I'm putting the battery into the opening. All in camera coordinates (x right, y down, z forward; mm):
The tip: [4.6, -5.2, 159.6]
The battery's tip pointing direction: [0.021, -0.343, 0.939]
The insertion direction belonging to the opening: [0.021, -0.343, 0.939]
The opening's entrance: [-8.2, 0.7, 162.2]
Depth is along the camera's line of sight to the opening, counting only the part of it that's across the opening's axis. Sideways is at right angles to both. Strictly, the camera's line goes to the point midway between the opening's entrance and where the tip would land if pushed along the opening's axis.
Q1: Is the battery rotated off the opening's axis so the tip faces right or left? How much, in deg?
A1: 0°
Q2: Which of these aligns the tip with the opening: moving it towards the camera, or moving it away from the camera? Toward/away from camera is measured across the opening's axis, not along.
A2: Away
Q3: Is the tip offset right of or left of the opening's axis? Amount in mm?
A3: 12 mm right
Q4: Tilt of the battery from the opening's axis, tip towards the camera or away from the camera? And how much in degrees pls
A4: 0°
